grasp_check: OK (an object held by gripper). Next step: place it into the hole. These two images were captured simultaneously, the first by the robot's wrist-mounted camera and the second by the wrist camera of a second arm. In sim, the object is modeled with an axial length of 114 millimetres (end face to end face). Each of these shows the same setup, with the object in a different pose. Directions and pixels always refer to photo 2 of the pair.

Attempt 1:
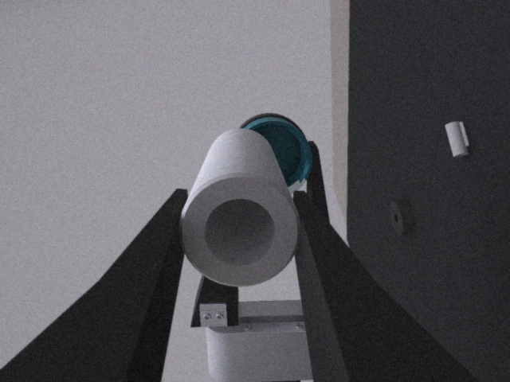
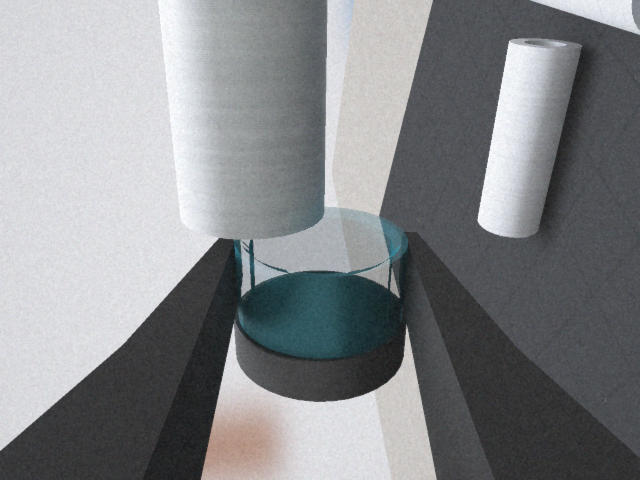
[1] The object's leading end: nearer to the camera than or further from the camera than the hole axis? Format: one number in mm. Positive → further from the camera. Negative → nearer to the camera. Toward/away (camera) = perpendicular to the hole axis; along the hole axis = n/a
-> 2
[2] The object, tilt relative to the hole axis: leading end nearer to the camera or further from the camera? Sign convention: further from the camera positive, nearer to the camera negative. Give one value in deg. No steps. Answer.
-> 0
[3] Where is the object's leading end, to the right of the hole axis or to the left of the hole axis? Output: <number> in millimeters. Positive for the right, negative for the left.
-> -18

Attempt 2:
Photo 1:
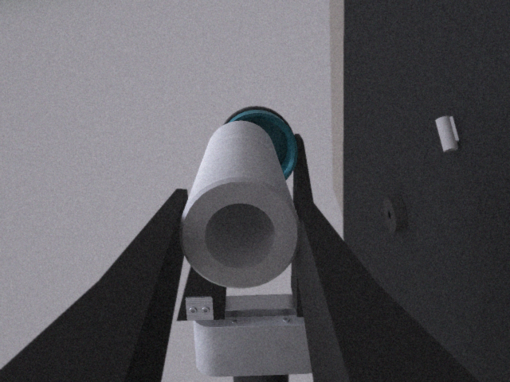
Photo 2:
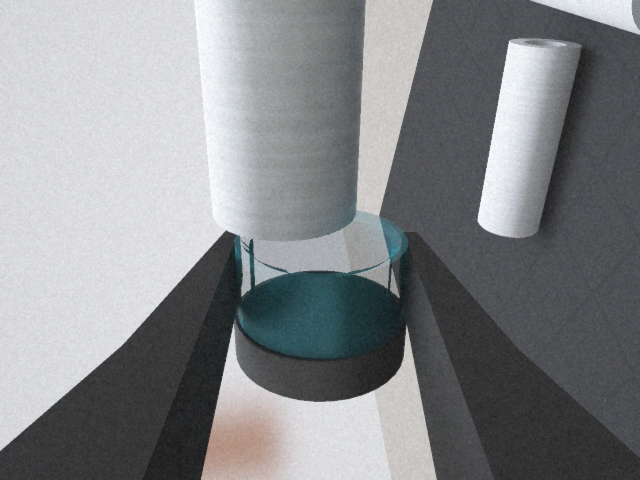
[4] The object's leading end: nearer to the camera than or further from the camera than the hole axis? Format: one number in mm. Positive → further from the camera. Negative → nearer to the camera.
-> 1
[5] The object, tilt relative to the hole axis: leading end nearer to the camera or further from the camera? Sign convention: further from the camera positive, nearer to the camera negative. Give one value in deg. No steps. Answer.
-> 3
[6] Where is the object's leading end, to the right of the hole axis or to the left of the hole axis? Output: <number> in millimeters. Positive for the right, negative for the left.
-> -10

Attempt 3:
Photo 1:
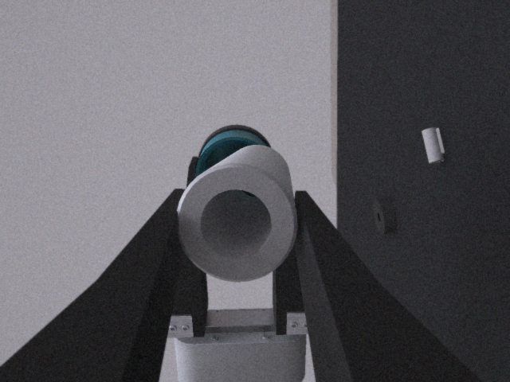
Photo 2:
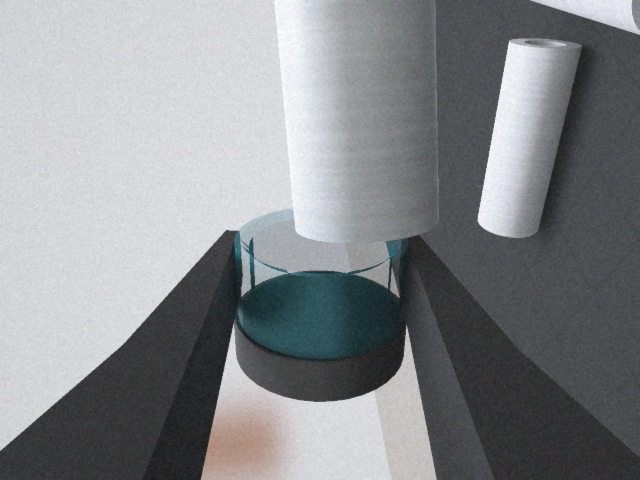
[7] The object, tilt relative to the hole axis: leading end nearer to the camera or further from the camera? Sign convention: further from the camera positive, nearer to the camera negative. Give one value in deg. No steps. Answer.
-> -8
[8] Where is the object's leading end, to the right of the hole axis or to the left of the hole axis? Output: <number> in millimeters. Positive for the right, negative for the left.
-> 12

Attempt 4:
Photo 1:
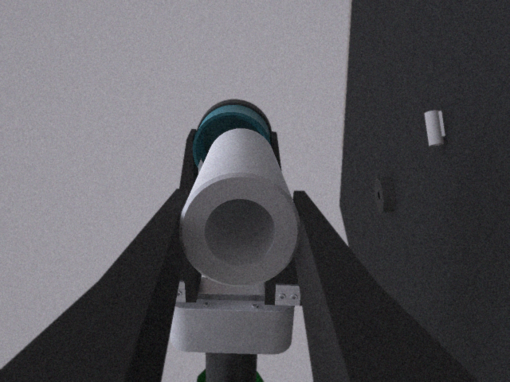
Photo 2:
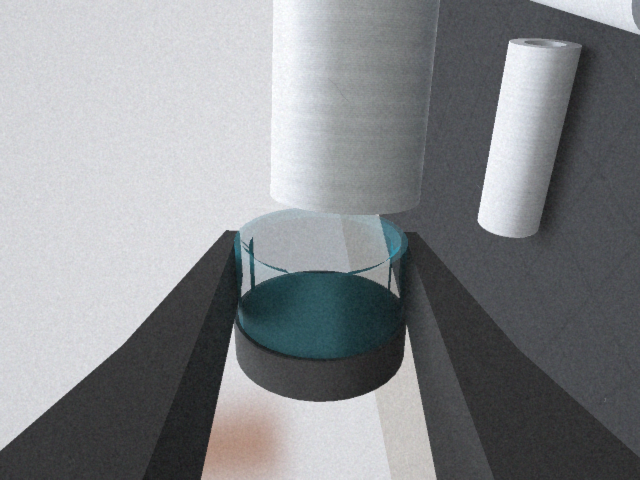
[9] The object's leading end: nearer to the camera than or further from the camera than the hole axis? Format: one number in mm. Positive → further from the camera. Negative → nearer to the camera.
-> -2
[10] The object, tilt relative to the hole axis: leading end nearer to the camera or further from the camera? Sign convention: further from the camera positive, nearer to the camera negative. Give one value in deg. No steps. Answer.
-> -6
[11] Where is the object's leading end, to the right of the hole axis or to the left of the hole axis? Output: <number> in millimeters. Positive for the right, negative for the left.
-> 6
